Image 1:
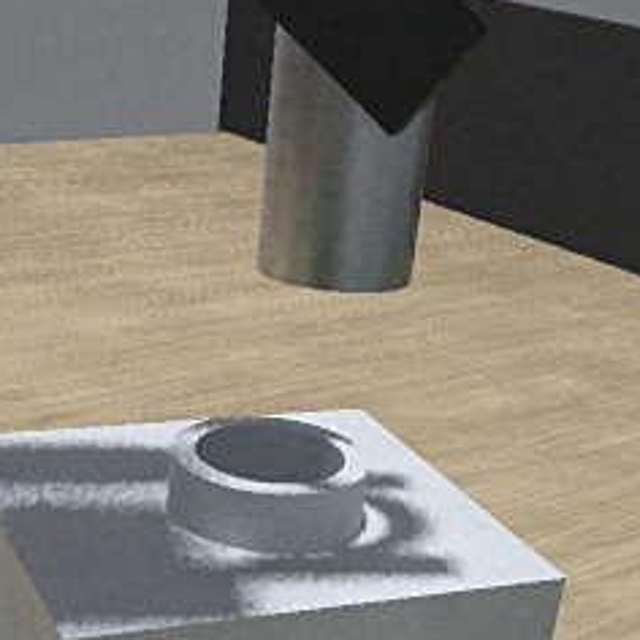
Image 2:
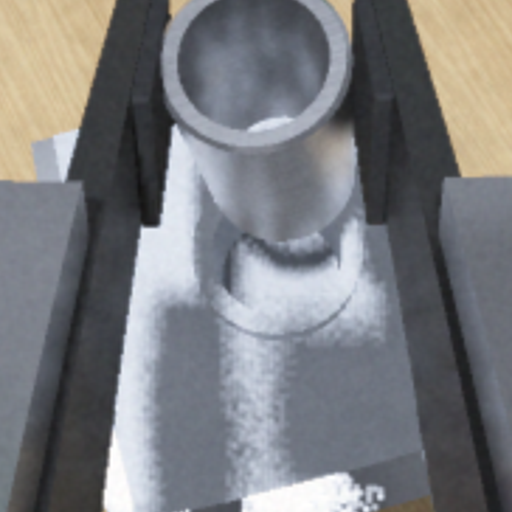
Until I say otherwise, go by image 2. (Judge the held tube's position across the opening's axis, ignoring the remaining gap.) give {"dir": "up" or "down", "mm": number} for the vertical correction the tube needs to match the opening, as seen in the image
{"dir": "down", "mm": 6.6}

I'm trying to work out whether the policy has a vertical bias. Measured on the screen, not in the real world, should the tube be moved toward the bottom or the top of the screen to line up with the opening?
Bottom

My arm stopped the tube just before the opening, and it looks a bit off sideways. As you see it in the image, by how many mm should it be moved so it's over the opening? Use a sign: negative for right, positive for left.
+1.7 mm

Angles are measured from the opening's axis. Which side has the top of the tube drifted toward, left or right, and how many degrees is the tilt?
Left, 3°
